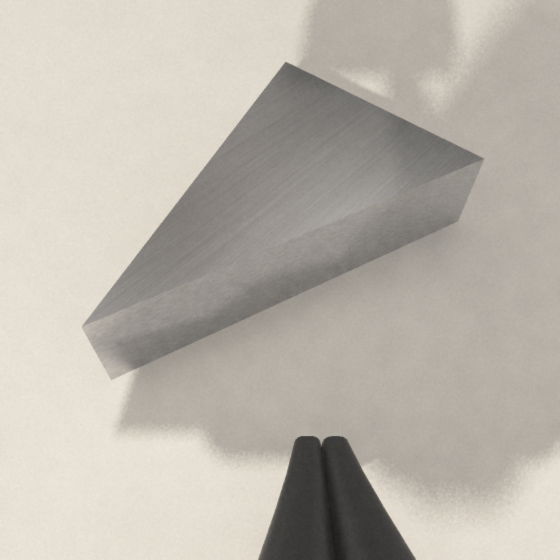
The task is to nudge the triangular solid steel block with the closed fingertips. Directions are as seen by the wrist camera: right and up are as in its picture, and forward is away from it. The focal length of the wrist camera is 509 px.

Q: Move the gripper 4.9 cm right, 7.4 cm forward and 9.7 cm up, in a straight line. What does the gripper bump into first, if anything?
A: The triangular solid steel block
